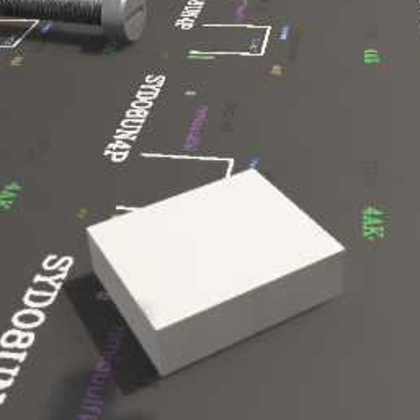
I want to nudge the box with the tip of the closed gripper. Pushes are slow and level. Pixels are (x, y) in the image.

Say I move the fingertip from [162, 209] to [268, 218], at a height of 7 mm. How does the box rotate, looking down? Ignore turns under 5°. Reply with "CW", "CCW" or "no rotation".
CW
